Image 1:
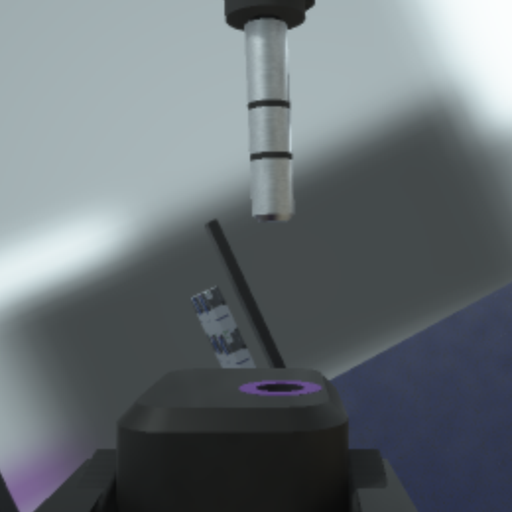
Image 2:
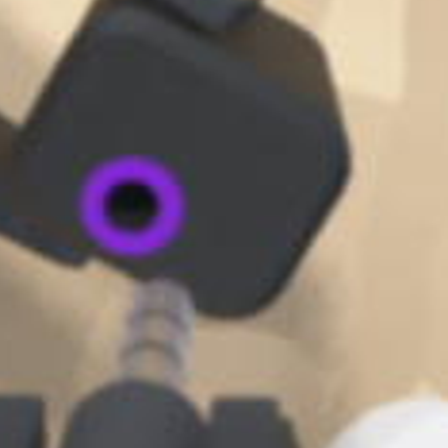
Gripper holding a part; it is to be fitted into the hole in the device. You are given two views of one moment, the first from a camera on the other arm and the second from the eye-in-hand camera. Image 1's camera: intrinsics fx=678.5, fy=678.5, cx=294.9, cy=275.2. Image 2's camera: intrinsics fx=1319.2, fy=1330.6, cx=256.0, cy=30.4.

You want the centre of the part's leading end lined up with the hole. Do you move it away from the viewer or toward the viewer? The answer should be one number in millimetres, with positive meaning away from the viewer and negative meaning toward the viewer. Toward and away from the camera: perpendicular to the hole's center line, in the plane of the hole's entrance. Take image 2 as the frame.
-0.7
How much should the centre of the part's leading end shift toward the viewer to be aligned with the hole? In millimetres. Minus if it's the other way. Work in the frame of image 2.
0.7
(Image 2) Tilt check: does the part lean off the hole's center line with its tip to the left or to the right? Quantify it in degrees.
right, 1°
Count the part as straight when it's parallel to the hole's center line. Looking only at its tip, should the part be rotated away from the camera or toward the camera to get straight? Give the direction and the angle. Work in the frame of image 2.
Toward the camera, 2°
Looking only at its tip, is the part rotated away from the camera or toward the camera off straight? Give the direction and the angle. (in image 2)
Away from the camera, 2°
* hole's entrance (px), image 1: (280, 387)
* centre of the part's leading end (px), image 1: (273, 221)
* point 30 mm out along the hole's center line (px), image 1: (279, 177)
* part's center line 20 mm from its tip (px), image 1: (268, 87)
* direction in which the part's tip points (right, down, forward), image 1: [0.04, 1.00, 0.03]
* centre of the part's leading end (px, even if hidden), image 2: (161, 306)
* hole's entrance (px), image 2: (131, 206)
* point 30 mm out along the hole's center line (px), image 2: (104, 314)
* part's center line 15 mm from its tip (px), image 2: (150, 369)
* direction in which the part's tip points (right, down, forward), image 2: [-0.01, -0.17, 0.99]
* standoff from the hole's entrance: 24.1 mm
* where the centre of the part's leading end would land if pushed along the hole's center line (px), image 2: (174, 220)
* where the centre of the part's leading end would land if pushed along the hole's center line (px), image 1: (274, 381)
